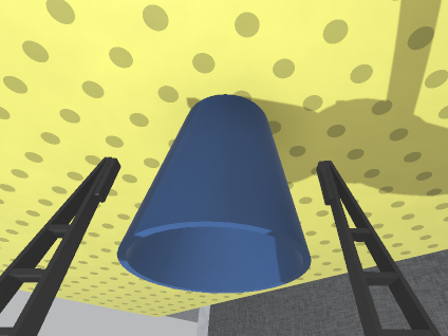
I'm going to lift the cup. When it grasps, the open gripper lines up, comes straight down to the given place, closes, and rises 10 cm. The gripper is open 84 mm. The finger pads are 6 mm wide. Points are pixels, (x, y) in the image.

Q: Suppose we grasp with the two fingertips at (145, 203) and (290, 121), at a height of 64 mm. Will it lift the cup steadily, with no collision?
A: No
